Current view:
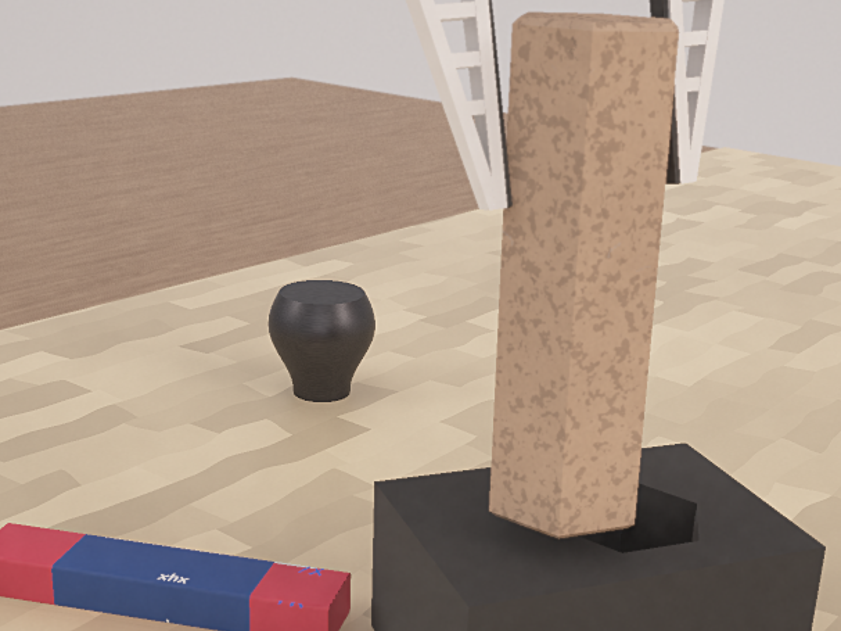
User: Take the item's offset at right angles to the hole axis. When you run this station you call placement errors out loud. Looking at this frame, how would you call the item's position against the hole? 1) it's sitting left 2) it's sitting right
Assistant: 1
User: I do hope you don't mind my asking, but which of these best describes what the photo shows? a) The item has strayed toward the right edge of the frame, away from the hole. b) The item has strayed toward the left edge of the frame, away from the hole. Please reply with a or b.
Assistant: b
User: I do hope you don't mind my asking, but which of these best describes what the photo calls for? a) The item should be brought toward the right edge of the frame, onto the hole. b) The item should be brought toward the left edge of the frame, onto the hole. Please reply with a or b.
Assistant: a
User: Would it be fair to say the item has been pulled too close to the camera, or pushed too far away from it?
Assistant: pulled
